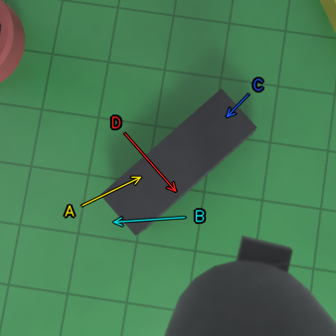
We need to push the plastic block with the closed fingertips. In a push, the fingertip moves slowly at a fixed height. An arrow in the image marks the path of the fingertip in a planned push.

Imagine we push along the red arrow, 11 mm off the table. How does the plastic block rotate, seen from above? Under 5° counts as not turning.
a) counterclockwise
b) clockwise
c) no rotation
a
